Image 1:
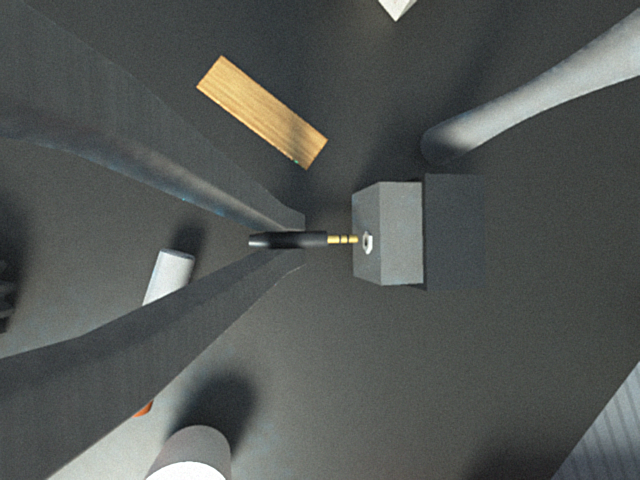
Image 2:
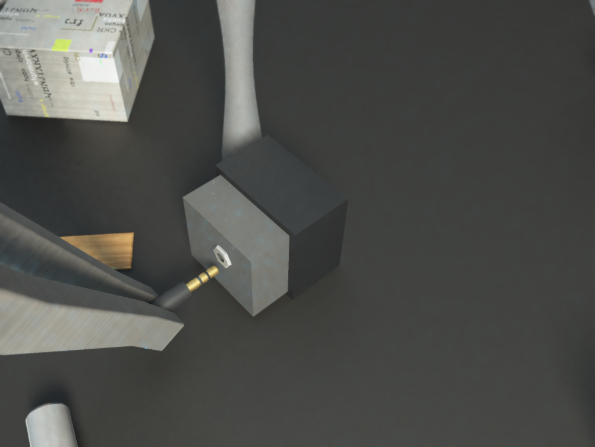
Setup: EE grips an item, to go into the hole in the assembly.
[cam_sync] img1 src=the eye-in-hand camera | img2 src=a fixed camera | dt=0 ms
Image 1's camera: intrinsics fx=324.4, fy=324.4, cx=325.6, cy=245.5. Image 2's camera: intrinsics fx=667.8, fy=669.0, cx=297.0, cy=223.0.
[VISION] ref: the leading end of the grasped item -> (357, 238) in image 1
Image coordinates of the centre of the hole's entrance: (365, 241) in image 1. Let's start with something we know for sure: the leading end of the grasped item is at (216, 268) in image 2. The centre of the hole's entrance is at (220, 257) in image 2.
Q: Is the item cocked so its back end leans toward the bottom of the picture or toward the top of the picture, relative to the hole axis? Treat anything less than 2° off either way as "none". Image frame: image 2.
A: none
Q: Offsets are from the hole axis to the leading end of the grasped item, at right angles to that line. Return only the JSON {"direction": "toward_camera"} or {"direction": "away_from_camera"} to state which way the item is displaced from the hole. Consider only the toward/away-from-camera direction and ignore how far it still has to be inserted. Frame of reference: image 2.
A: {"direction": "away_from_camera"}
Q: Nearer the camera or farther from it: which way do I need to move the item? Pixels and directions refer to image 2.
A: Nearer the camera.
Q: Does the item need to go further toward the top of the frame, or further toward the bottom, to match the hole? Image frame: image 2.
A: Further toward the top
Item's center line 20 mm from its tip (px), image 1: (312, 239)
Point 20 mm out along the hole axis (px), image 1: (318, 243)
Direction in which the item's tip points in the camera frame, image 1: [0.98, -0.03, 0.21]
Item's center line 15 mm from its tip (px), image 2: (183, 291)
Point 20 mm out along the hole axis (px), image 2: (175, 287)
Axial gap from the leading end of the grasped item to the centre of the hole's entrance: 1.2 mm
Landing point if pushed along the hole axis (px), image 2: (219, 266)
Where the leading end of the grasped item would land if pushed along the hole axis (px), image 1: (360, 238)
